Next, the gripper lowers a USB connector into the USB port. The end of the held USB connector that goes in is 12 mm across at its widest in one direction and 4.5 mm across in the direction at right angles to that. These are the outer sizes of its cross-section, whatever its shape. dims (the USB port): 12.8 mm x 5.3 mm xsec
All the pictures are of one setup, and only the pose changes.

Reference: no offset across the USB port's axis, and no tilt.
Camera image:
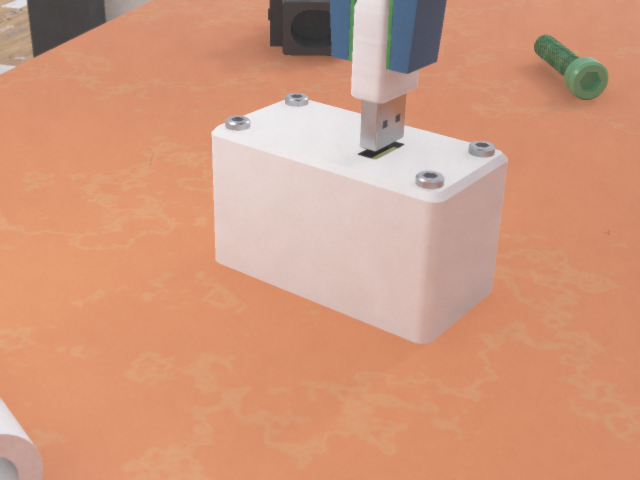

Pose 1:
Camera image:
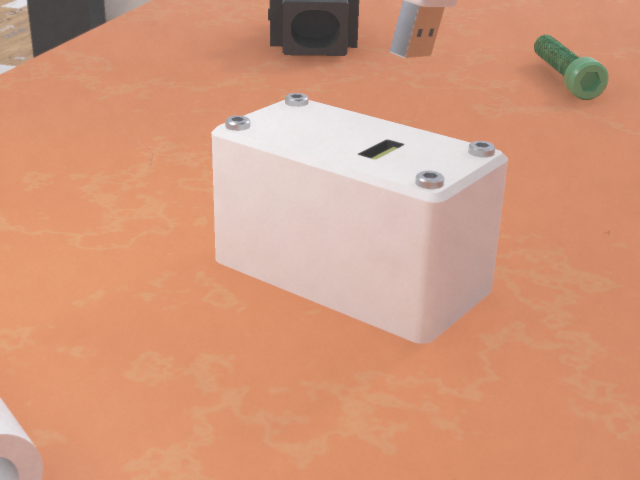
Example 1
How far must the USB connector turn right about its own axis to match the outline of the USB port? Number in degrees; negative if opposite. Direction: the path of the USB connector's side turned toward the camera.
0
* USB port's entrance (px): [381, 149]

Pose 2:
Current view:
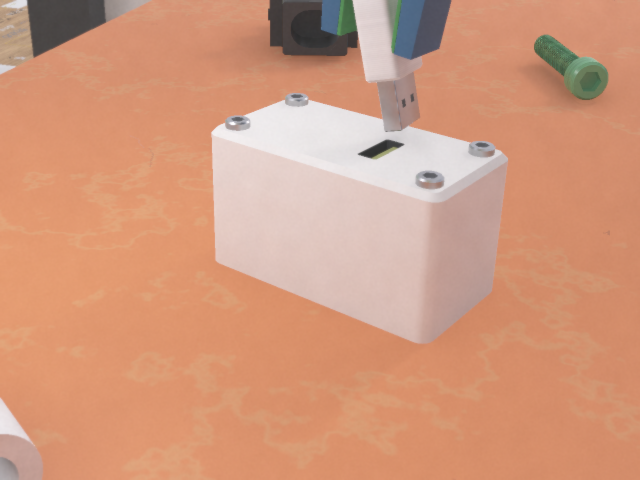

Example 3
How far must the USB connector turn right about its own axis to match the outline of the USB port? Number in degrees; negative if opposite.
-10
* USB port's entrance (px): [381, 149]

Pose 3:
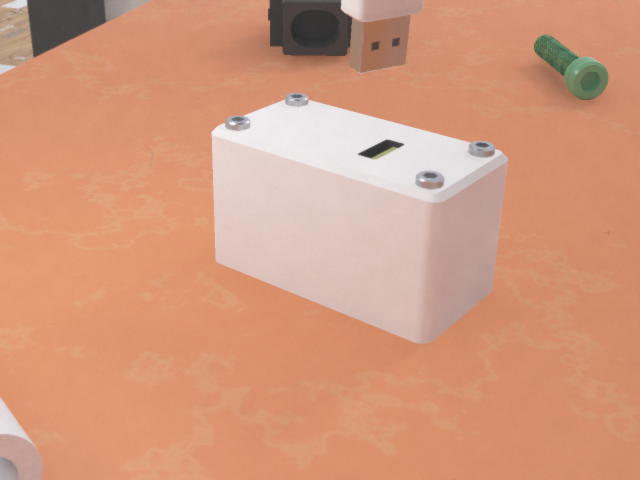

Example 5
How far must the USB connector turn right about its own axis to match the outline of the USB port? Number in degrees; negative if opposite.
22
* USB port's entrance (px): [381, 149]

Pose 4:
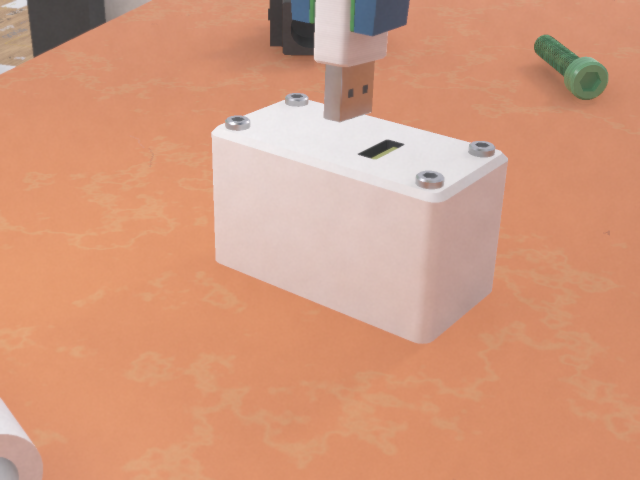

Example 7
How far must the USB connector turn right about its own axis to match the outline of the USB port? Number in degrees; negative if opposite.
0
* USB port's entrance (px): [381, 149]

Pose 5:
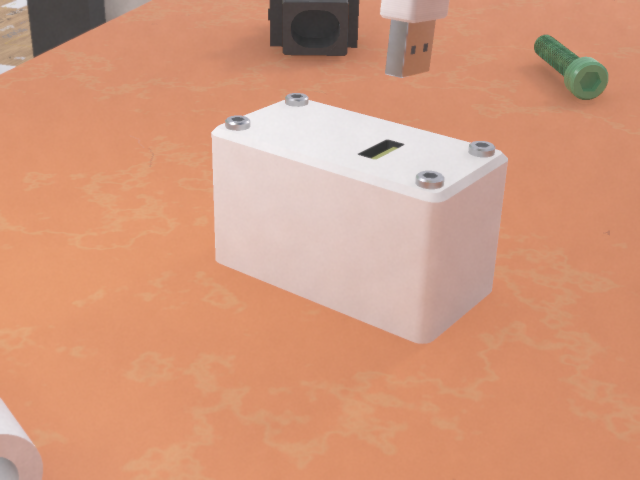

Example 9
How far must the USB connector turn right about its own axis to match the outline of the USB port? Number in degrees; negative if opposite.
-1
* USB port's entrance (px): [381, 149]

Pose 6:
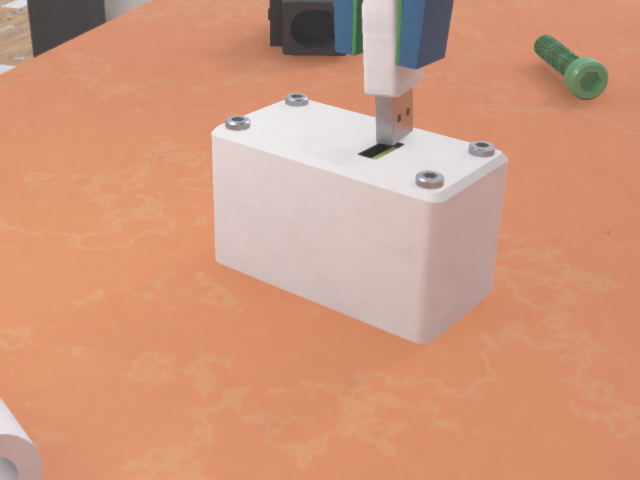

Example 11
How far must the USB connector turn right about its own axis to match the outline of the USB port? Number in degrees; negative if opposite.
-9
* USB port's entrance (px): [381, 149]

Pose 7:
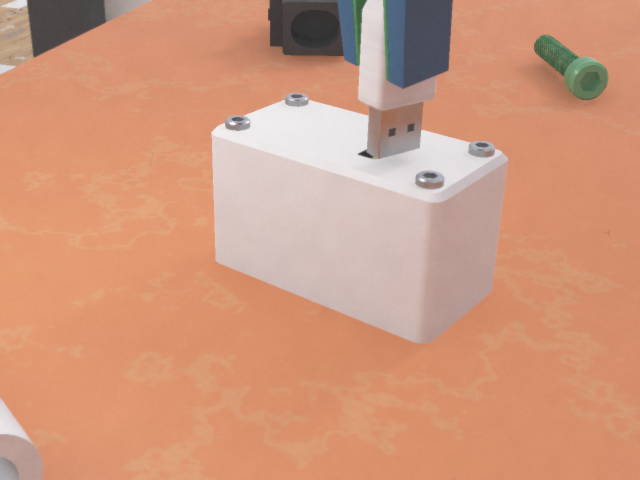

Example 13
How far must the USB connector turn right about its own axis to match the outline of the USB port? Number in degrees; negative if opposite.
18
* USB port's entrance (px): [381, 149]
